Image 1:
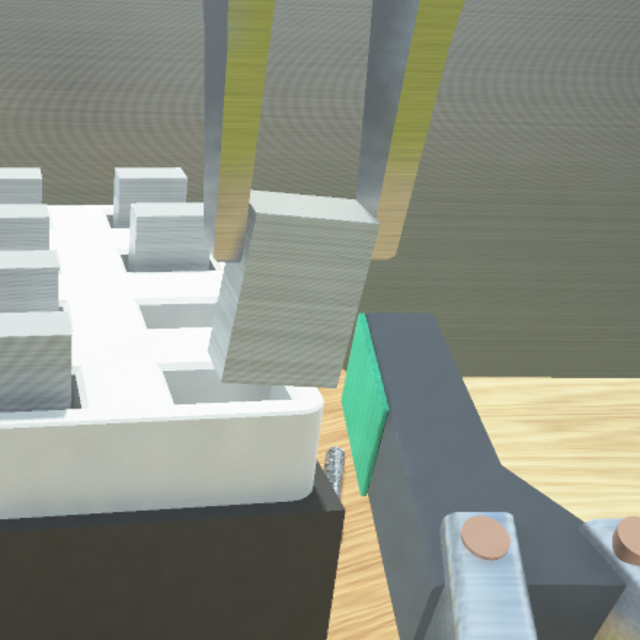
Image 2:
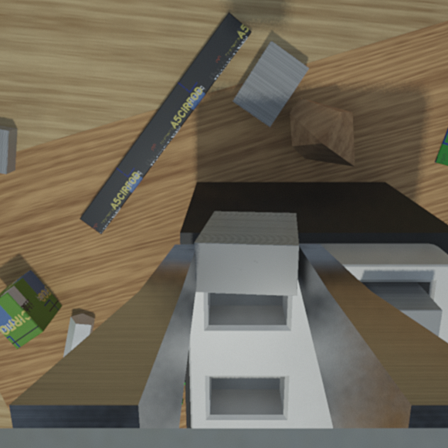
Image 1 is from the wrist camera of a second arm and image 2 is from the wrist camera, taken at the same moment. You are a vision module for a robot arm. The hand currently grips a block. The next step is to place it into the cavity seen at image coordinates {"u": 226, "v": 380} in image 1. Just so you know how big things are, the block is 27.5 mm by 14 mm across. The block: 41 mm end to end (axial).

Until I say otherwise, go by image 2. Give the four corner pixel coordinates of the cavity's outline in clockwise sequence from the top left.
[207, 283], [288, 283], [287, 327], [208, 327]
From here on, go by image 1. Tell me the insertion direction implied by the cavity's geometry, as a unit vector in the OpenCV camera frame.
[-0.05, 0.94, 0.35]
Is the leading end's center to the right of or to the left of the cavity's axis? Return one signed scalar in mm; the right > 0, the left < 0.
11
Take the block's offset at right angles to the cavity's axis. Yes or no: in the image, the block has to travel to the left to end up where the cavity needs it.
Yes
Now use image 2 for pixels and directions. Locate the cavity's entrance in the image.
[247, 305]
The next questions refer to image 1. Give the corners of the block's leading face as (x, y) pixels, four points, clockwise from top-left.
[207, 351], [316, 357], [336, 388], [220, 383]
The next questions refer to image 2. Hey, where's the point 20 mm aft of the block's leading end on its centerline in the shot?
[250, 248]
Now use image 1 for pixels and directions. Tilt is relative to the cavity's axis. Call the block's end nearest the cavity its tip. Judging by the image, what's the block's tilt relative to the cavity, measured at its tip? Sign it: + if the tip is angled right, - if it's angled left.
-6.2°
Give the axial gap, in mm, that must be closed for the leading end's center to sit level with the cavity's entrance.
25 mm
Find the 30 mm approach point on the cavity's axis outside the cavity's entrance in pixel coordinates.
[235, 282]
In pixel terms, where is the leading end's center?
[270, 369]
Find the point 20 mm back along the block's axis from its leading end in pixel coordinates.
[288, 292]
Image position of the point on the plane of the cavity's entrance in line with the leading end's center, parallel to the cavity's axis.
[261, 461]
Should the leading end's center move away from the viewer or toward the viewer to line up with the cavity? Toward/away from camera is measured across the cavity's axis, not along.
Away
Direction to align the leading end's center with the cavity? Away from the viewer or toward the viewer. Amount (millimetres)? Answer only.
38 mm away
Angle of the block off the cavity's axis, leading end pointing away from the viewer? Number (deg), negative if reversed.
0.5
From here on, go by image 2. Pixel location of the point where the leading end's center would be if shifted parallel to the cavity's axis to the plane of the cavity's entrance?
[251, 213]
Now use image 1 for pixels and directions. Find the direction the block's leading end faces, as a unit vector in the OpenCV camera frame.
[-0.15, 0.92, 0.37]
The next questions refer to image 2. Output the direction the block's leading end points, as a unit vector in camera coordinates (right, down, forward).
[0.10, -0.28, 0.95]
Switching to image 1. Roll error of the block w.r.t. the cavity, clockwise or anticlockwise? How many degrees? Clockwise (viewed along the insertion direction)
0.0°
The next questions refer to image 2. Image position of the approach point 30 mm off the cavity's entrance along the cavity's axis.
[250, 340]
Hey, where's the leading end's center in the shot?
[254, 232]
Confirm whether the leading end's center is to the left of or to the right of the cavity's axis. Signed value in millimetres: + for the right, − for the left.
5
